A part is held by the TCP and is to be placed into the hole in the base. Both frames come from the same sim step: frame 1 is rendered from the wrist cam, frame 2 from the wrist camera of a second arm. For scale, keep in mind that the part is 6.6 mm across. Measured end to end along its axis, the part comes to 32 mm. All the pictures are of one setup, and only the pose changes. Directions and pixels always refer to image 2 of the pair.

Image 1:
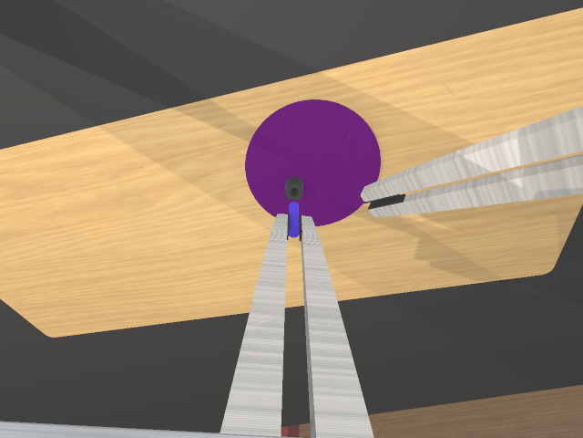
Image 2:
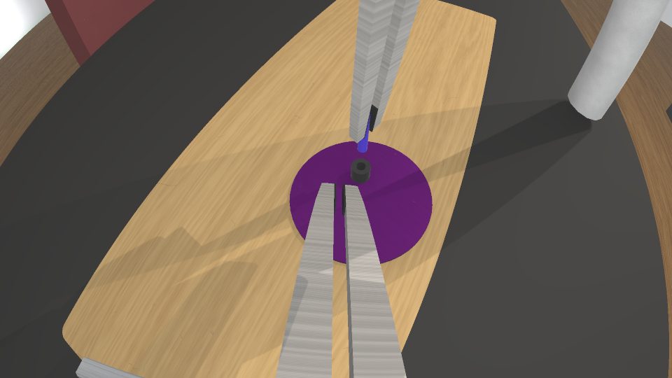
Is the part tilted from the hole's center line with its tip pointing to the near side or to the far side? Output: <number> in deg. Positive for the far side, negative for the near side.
0.0

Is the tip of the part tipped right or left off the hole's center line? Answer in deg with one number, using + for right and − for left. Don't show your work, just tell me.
0.0

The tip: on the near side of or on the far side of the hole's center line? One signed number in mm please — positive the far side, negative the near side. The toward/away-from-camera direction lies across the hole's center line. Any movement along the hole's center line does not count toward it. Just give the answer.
0.0

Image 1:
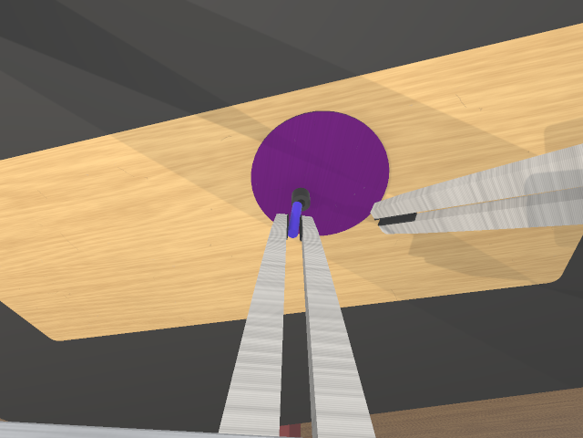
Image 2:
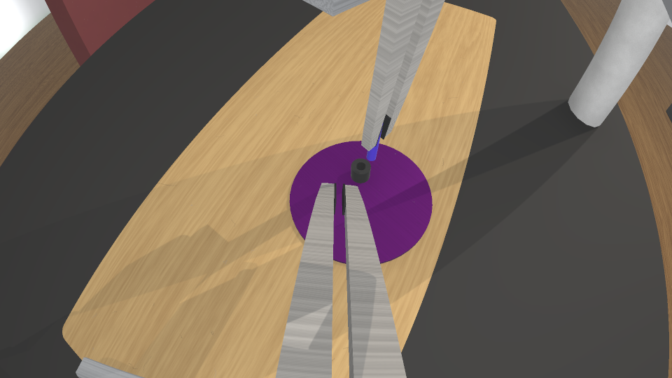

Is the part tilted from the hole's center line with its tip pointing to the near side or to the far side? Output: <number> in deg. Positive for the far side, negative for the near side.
-4.2

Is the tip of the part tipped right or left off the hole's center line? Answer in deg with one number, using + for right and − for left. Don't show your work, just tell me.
-3.3

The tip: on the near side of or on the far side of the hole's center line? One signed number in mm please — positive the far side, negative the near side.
-0.6
